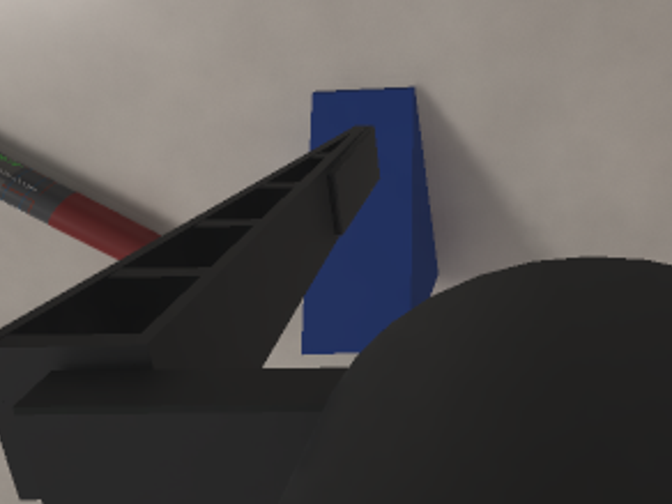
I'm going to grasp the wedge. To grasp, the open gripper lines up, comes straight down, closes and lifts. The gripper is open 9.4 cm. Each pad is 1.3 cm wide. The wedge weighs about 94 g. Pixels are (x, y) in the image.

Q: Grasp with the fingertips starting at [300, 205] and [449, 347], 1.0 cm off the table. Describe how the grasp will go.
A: It slips out as the fingers close.
